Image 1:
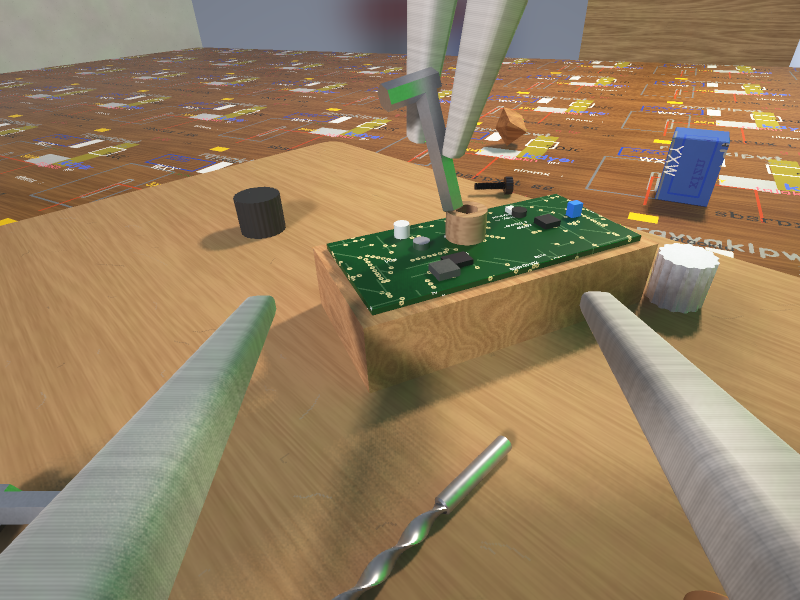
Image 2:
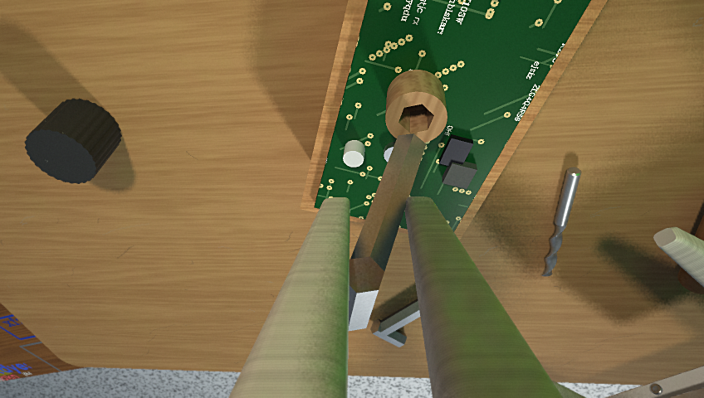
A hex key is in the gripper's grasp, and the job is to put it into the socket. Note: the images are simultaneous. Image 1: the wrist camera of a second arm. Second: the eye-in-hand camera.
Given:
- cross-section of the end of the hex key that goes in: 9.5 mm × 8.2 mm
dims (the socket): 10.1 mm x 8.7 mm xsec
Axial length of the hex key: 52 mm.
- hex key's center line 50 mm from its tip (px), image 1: [421, 76]
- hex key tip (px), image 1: [452, 208]
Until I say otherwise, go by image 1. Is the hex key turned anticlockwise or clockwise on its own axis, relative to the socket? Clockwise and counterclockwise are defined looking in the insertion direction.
anticlockwise
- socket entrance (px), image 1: [466, 209]
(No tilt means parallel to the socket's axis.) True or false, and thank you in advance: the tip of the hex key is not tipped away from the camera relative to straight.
True
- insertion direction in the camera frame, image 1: [0.03, 0.83, 0.55]
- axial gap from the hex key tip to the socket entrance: 2.1 mm
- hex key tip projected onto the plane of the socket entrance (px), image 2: [410, 139]
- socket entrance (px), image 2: [416, 119]
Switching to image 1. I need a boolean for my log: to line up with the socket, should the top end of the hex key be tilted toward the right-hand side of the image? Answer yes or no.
yes
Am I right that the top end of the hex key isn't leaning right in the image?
Yes
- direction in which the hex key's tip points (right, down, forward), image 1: [0.27, 0.85, 0.45]
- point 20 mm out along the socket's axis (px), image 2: [417, 163]
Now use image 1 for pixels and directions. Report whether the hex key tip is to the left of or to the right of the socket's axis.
left
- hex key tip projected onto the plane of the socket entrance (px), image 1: [452, 212]
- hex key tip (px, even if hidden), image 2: [410, 144]
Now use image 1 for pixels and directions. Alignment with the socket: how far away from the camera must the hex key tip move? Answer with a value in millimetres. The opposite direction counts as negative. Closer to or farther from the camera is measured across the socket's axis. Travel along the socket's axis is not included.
4.4
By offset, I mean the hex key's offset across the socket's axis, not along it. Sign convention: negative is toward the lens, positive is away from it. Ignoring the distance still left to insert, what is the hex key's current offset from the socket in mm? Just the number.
-4.4
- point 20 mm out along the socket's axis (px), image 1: [469, 160]
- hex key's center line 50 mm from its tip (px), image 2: [357, 294]
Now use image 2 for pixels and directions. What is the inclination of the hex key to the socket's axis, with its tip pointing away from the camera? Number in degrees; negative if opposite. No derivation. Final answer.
-6
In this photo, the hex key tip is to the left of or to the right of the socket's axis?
left
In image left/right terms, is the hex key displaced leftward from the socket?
Yes
